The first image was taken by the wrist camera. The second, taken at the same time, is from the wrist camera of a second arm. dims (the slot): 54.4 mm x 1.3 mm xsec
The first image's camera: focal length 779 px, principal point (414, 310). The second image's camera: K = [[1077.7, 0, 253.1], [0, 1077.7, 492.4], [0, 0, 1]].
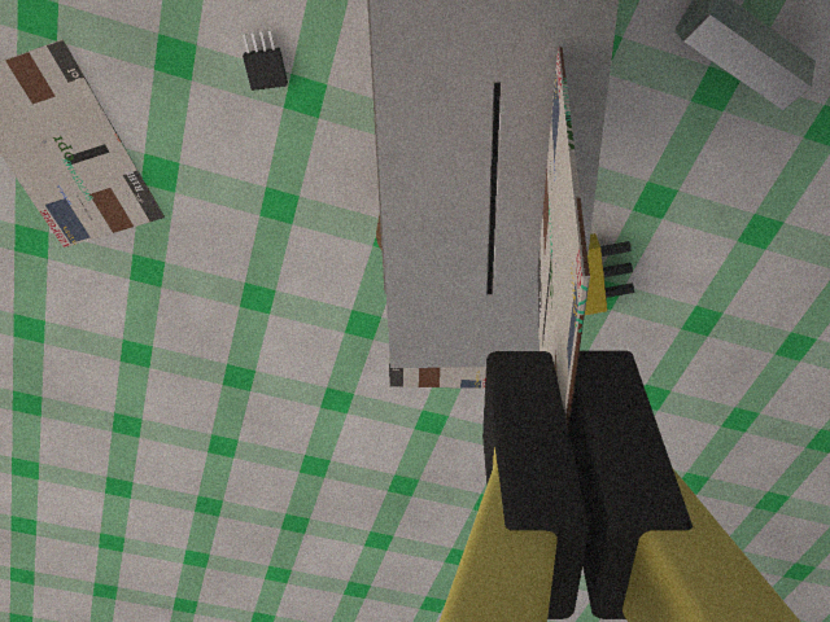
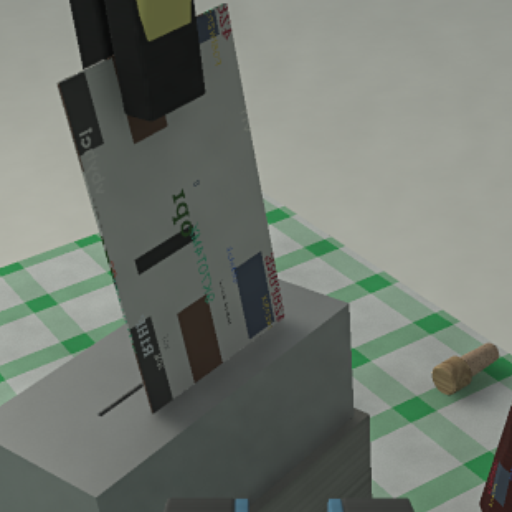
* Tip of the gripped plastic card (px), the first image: (548, 167)
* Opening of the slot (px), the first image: (493, 198)
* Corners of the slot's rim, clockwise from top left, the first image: (494, 87), (500, 87), (492, 291), (487, 291)
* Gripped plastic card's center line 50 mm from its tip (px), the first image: (555, 292)
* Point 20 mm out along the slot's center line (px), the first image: (500, 242)
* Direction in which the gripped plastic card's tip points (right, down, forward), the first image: [0.11, -0.59, 0.80]
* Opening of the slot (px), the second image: (170, 364)
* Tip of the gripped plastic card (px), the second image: (221, 363)
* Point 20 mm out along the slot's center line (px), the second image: (159, 302)
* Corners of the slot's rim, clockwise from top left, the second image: (100, 412), (230, 319), (233, 321), (103, 413)
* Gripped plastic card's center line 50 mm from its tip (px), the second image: (181, 190)
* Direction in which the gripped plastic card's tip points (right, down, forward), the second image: [0.18, 0.78, 0.60]
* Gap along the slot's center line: 0 mm
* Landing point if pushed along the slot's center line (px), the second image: (221, 364)
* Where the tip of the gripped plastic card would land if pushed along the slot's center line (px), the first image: (548, 166)
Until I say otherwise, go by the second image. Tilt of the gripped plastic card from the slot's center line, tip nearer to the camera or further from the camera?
Nearer
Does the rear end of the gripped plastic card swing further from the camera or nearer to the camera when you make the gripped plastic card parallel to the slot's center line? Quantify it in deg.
Nearer, 4°
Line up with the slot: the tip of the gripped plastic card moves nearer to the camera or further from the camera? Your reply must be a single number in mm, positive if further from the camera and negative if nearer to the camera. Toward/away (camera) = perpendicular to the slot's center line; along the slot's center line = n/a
+4
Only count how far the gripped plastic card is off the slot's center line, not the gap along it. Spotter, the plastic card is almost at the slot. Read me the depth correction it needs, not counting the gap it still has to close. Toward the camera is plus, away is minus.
-4 mm
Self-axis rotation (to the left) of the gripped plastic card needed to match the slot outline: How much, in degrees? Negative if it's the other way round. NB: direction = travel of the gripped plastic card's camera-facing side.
-1
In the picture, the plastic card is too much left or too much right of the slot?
Too much right
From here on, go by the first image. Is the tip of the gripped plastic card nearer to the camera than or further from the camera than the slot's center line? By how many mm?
Nearer, 4 mm
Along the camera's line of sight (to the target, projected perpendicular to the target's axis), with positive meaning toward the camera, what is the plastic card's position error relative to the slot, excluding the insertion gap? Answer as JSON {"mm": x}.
{"mm": 4}
